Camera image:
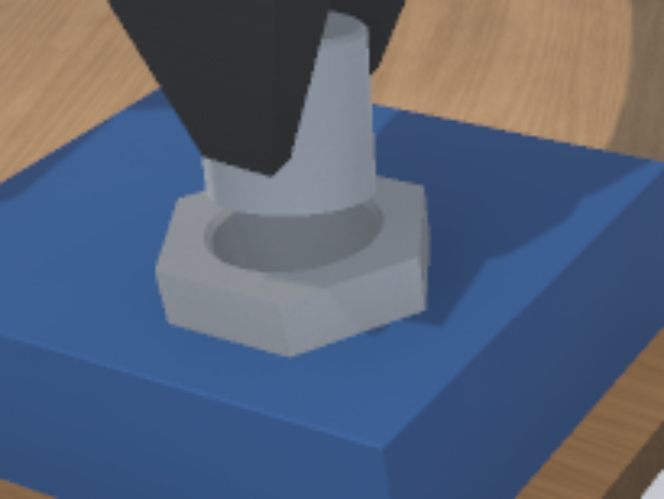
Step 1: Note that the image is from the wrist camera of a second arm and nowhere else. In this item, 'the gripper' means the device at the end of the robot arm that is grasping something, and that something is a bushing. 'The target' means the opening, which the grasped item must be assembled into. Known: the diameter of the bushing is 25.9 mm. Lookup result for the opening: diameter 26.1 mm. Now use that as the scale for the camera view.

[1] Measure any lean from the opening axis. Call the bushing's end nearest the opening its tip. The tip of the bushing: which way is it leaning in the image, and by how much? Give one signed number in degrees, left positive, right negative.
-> 5.1°
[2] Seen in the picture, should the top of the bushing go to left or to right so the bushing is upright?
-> left
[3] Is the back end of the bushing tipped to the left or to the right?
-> right
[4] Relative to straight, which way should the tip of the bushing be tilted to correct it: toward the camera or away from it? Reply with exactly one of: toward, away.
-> away
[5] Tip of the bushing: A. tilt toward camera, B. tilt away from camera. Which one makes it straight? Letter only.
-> B
